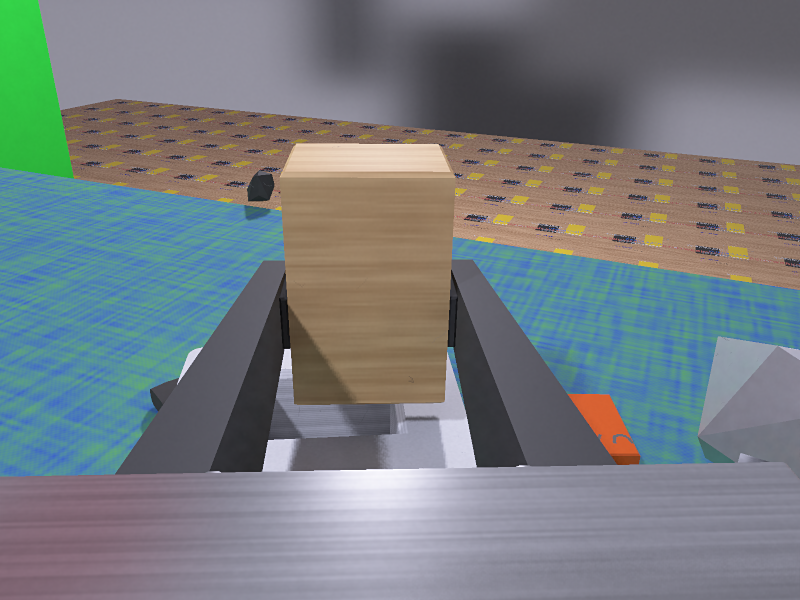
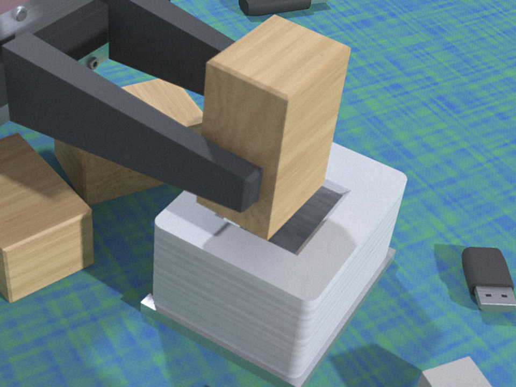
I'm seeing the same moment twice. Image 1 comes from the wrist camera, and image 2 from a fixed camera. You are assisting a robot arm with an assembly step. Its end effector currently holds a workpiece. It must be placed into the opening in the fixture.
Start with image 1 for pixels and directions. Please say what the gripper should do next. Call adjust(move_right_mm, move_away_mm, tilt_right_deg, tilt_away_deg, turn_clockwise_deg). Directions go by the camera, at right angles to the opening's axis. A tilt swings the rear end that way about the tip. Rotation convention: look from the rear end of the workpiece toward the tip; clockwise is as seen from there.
adjust(-11.2, 3.9, 0, 0, -3)
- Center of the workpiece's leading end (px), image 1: (369, 375)
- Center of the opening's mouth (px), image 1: (326, 399)
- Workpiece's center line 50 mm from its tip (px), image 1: (368, 182)
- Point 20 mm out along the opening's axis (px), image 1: (324, 332)
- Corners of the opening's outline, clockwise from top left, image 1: (262, 373), (390, 368), (399, 428), (251, 435)
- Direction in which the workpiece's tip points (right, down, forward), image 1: [-0.01, 0.90, 0.43]
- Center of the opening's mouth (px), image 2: (284, 202)
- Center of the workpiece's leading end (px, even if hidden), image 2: (261, 194)
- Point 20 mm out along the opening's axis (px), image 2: (291, 157)
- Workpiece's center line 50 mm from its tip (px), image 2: (278, 69)
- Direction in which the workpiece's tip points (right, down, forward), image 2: [-0.10, 0.74, 0.66]
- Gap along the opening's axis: 9.4 mm
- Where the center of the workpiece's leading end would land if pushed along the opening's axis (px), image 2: (258, 215)
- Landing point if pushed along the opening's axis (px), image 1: (369, 406)
